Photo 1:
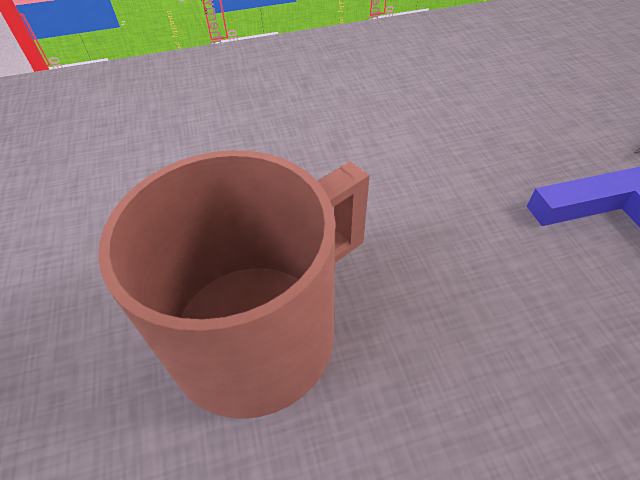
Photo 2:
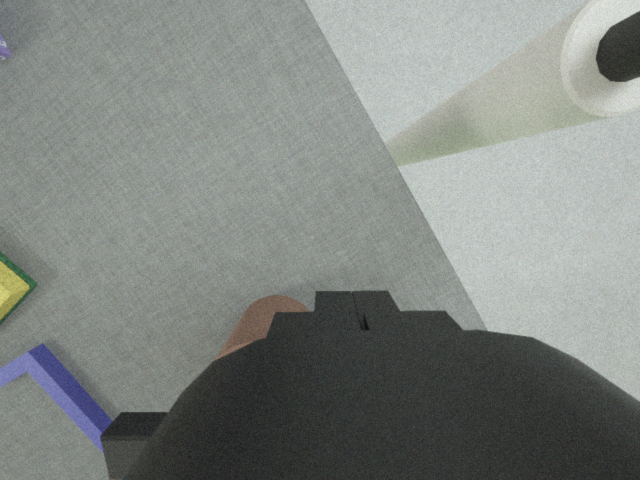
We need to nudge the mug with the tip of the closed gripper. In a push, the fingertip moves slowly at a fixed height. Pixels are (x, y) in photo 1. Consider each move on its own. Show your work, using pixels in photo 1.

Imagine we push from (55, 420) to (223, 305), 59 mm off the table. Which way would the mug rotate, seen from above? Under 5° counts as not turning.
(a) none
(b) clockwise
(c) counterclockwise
Center of mass: (252, 289)
Looking along the push, its line passes 15 mm right of the center of mass.
Pushing on the right turns it counterclockwise.
Answer: c

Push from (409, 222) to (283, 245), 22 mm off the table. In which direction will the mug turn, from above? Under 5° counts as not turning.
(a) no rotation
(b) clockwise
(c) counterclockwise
Center of mass: (252, 289)
Looking along the push, its line passes 30 mm right of the center of mass.
Pushing on the right turns it counterclockwise.
Answer: c
